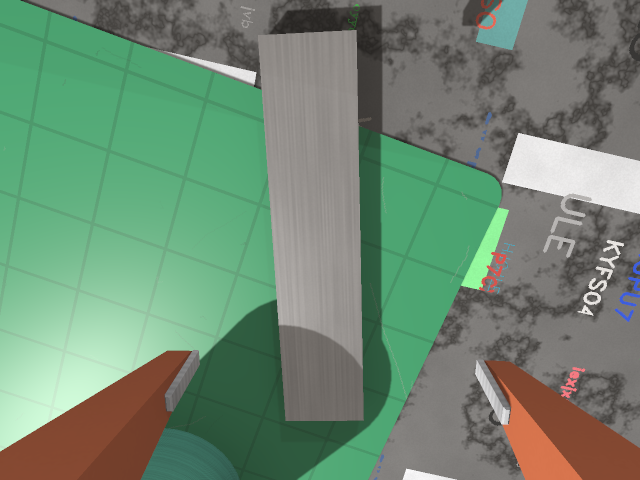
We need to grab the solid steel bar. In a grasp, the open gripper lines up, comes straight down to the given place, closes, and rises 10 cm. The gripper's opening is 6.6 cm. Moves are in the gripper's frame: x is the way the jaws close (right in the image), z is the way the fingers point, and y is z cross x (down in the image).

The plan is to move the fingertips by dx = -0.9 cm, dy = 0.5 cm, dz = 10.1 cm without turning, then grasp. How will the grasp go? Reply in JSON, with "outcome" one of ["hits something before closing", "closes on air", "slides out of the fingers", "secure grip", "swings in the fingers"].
{"outcome": "secure grip"}

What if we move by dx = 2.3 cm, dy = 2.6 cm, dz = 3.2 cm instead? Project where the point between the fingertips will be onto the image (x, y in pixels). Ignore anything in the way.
[406, 383]

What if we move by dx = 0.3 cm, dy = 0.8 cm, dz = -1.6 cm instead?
[348, 434]

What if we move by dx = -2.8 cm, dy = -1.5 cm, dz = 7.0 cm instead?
[264, 227]

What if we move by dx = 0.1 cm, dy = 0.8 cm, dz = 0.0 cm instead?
[340, 390]

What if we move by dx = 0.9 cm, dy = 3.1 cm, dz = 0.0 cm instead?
[367, 468]

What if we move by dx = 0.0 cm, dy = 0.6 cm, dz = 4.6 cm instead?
[337, 306]

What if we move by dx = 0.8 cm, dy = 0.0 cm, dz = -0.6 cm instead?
[370, 376]
